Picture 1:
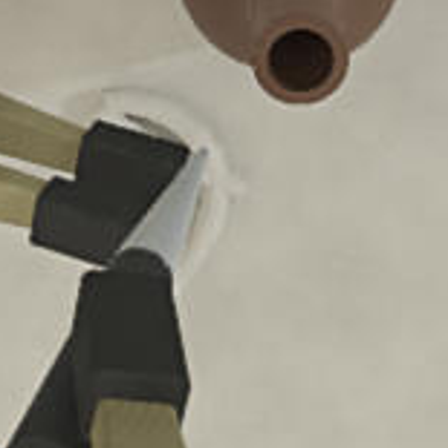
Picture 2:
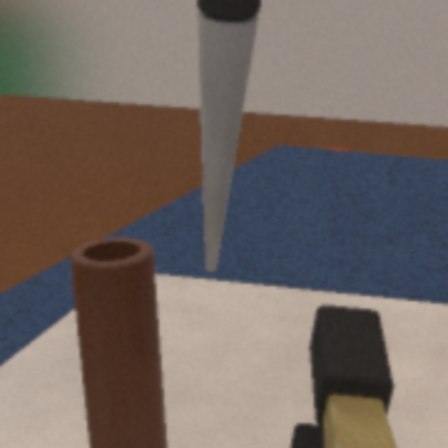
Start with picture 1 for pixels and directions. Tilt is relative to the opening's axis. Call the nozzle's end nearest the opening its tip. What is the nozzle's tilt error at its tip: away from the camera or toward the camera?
The tip is off by 4° toward the camera.
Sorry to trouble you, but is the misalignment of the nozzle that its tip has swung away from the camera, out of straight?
No
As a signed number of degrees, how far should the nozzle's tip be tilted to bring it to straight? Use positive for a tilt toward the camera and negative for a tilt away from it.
-4°
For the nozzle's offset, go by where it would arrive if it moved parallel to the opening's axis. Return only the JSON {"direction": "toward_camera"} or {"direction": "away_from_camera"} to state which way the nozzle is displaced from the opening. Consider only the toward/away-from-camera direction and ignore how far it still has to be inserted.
{"direction": "away_from_camera"}
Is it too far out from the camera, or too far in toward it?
Too far out from the camera, 14.6 mm.
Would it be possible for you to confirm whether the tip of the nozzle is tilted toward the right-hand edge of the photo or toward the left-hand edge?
It is tilted toward the right-hand edge.
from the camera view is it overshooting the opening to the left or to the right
to the left
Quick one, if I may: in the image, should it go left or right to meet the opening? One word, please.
right
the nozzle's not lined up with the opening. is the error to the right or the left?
to the left
